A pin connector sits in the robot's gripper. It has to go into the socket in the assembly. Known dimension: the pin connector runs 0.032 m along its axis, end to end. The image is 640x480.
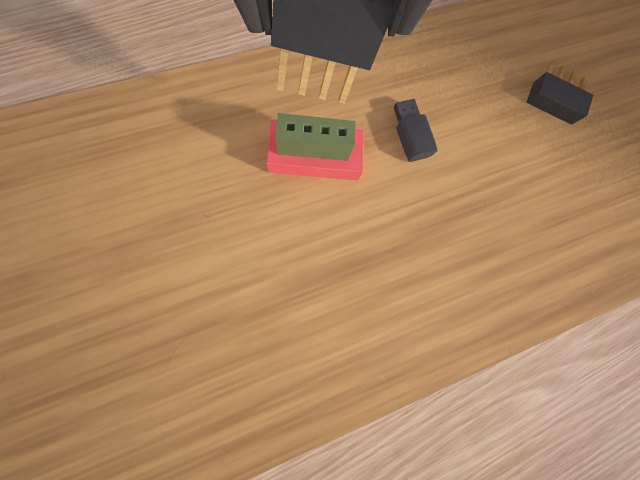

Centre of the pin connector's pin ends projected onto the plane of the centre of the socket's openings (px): [309, 125]
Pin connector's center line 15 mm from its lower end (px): [321, 51]

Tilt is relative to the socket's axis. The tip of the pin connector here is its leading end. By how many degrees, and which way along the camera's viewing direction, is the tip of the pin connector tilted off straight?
19° toward the camera

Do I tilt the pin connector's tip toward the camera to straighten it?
No.

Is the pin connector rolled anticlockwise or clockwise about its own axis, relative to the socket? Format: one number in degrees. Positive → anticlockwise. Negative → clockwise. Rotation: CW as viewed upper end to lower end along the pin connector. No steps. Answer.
4

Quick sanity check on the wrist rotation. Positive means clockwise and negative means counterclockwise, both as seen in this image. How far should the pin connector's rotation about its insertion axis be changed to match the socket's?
4°
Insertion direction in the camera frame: [-0.09, 0.14, 0.99]
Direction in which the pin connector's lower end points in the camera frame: [-0.25, 0.44, 0.86]
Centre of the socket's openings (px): [316, 129]
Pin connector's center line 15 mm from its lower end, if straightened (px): [314, 61]
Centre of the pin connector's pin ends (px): [311, 95]
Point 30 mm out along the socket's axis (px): [323, 77]
